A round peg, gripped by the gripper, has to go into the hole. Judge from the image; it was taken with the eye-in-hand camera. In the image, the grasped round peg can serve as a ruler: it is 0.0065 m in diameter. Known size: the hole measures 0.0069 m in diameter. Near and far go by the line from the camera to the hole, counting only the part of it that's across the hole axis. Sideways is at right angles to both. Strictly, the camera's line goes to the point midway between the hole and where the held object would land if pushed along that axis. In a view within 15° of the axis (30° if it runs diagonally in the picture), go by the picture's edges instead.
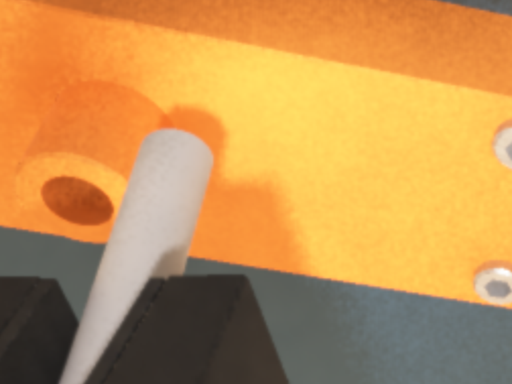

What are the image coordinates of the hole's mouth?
(77, 201)
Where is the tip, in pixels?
(177, 155)
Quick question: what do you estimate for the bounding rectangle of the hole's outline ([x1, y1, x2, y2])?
[40, 176, 113, 225]
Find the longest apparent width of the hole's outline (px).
76
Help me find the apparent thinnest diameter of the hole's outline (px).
44
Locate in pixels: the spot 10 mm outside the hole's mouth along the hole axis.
(41, 270)
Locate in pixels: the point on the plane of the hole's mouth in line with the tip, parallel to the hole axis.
(184, 140)
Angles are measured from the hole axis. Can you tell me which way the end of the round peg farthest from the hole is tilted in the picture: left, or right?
Right
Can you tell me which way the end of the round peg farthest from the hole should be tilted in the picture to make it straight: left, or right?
Left
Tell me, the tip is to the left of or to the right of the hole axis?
right
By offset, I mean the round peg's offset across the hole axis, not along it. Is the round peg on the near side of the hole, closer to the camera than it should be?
Yes
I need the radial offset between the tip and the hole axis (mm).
16
